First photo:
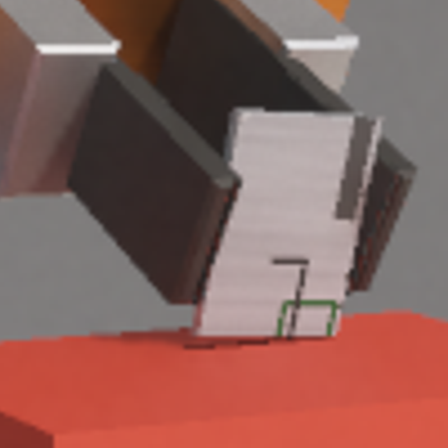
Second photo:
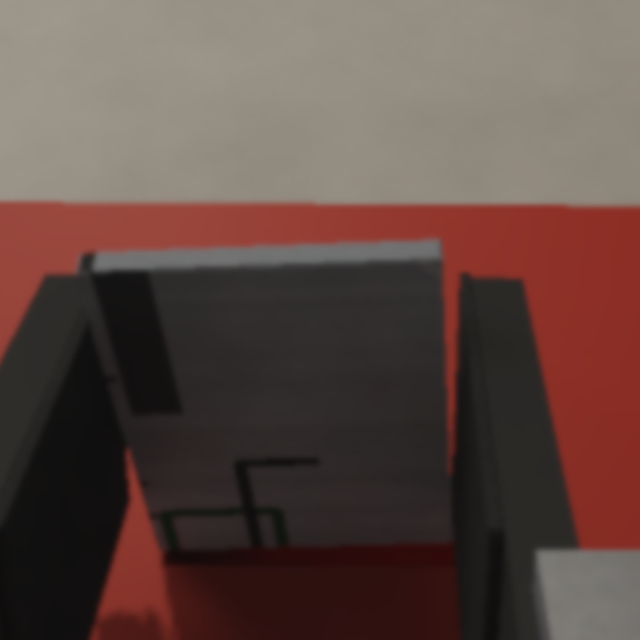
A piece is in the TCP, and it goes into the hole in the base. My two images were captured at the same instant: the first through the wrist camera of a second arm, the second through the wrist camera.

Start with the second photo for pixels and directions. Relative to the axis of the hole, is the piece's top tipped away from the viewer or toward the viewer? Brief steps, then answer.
If it were straight, the piece would be seen about 29° from end-on
It's seen about 35° from end-on
Its top leans 35 - 29 = 6° away from the viewer, so its bottom points toward the viewer
Answer: away

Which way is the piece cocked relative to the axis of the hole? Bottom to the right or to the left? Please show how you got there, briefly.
Bottom at [306, 536]
30 mm back along its center line: [262, 277]
If it were straight, that would be at [289, 306]
The difference has a component of 25.5 px to the left
At about 15.31 px/mm, that's 25.5 / 15.31 = 1.7 mm
Its top leans asin(1.7 / 30) = 3° that way, so its bottom points to the right
Answer: right

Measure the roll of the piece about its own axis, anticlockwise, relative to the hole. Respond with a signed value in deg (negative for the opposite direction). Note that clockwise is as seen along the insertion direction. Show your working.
Across its bottom, its midline runs from [160, 540] to [452, 532]
Matched to the hole, that would run from [160, 540] to [452, 531]
So it's rolled about 0°
Answer: 0

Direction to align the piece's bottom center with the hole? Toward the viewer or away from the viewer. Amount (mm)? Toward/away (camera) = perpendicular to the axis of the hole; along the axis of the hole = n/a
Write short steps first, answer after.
The second photo: bottom at [306, 536], hole at [315, 549]
The first photo: bottom at [263, 336], hole at [256, 342]
Let g be the gap along the axis, d the offset away from the second photo's camera, and s the offset to the right in the second photo
s ≈ -0.7 mm
In the second photo it looks 1.1 mm out along the axis: 0.48 g + 0.88 d + 0.01 s = 1.1
In the first photo it looks 1.0 mm out along the axis: 0.98 g - 0.14 d - 0.13 s = 1.0
Solving: g = 1.0 mm, d = 0.7 mm
Answer: toward, 0.7 mm

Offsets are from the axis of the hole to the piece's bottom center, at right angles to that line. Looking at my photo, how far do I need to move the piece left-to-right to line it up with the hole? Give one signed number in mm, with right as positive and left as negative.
+0.7 mm

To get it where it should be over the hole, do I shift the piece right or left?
right
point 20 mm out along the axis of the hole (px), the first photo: [268, 203]
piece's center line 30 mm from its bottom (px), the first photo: [305, 128]
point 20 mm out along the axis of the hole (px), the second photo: [306, 411]
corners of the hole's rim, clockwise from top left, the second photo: [167, 535], [463, 536], [464, 564], [164, 563]
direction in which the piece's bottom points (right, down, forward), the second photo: [0.05, 0.72, 0.69]
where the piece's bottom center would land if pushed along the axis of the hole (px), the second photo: [306, 542]
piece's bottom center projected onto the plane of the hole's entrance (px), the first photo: [263, 343]
